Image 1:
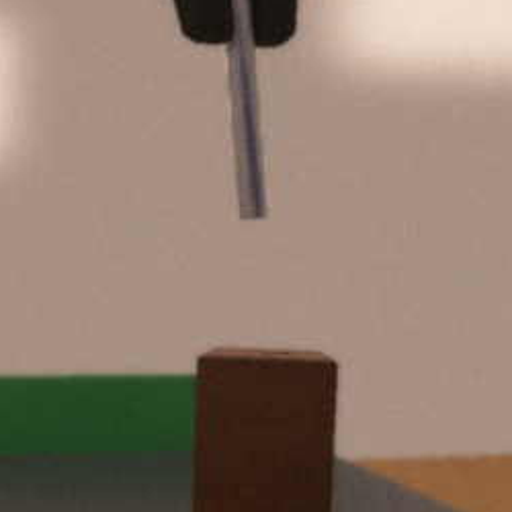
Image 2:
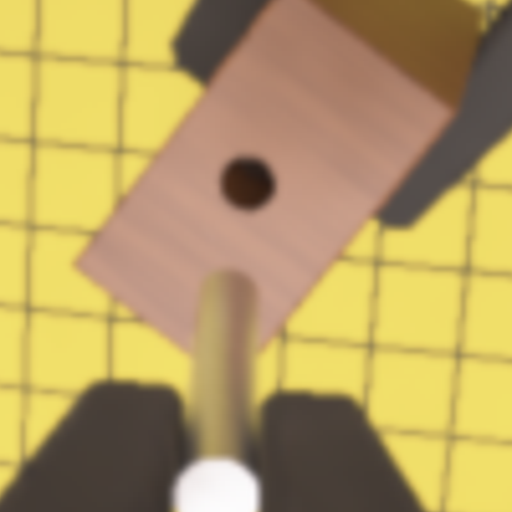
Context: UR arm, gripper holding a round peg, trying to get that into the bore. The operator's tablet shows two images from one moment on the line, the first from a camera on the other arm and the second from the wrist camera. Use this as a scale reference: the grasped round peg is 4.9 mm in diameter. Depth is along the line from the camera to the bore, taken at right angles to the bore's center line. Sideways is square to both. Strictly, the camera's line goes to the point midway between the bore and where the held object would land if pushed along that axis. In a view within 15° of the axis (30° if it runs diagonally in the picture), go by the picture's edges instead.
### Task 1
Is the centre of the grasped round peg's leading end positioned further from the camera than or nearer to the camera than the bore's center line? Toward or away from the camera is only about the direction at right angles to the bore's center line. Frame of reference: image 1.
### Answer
further

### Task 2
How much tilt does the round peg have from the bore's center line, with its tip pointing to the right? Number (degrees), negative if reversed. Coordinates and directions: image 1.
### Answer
7

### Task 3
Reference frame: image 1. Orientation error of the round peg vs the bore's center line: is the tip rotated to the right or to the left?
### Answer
right

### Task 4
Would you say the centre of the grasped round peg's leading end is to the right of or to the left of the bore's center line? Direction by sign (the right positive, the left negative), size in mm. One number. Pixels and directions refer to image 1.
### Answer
-4

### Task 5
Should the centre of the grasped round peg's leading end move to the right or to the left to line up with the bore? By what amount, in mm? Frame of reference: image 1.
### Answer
right, 4 mm

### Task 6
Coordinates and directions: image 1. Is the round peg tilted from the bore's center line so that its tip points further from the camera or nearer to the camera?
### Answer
further
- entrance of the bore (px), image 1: (276, 352)
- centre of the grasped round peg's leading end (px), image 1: (255, 218)
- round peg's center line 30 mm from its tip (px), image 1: (237, 30)
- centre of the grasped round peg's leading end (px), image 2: (228, 297)
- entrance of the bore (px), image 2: (247, 183)
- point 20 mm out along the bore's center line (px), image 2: (205, 246)
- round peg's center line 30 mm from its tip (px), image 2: (219, 441)
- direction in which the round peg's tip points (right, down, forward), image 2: [0.02, -0.20, 0.98]
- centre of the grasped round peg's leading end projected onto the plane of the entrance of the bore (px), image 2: (268, 229)
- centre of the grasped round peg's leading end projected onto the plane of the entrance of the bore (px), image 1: (250, 351)

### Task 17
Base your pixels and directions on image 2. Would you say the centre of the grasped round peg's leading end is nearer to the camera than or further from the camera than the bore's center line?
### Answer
further

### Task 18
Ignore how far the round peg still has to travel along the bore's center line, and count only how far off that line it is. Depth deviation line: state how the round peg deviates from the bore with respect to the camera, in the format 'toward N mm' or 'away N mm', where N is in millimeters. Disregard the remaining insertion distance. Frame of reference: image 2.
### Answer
away 3 mm

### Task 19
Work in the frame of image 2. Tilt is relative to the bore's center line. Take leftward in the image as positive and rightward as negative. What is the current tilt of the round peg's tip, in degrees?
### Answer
8°

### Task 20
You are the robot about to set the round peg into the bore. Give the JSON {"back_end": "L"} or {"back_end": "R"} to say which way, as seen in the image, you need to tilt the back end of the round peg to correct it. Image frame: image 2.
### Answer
{"back_end": "L"}
